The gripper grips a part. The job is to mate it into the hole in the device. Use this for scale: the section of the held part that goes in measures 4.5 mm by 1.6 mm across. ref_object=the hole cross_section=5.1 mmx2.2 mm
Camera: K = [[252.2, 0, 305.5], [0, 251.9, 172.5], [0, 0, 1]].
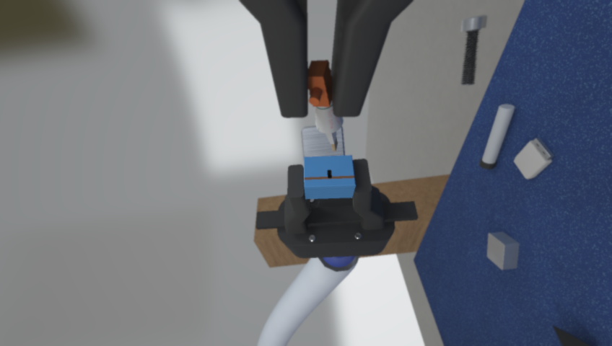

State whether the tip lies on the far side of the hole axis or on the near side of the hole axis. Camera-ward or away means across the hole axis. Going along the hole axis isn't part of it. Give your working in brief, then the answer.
Tip at [335, 146], hole at [329, 174]
Gap along the axis ≈ 23.3 mm
Pushed straight in, it lands at [332, 172]
Its miss has a component of 1.9 px to the far side
Scale that way ≈ 1.67 px/mm
Offset = 1.9 / 1.67 = 1.1 mm
Answer: Far side
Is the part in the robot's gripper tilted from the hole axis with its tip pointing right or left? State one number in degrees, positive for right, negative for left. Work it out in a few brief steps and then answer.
Tip at [335, 146]
30 mm back along its center line: [323, 96]
If it were straight, that would be at [340, 96]
The difference has a component of 16.9 px left
At about 2.95 px/mm, that's 16.9 / 2.95 = 5.7 mm
Its rear end leans asin(5.7 / 30) = 11° that way, so its tip points right
Answer: 11
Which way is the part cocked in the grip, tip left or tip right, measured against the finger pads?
Right
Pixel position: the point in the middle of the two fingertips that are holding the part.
[319, 95]
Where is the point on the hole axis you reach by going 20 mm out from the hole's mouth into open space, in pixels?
[331, 152]
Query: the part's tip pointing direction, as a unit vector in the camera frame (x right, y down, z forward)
[0.23, 0.49, 0.84]
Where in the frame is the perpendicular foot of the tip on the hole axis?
[331, 148]
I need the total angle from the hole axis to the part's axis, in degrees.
11°
